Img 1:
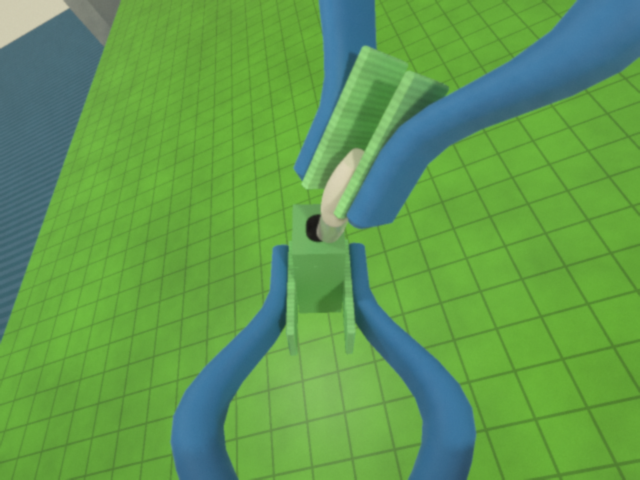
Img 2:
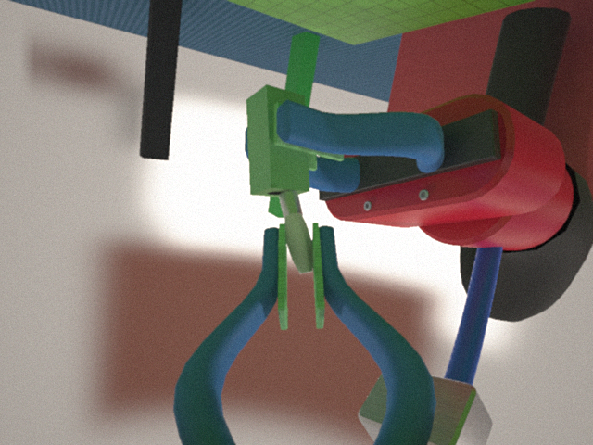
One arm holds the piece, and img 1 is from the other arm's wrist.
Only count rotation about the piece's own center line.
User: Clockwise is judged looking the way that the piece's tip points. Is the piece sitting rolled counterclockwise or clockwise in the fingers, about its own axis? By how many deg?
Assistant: Counterclockwise, 18.2 degrees
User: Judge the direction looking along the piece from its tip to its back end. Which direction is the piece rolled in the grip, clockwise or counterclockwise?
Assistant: Clockwise
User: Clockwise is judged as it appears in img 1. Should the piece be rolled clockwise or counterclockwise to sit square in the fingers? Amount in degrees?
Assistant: Clockwise, 18.2 degrees
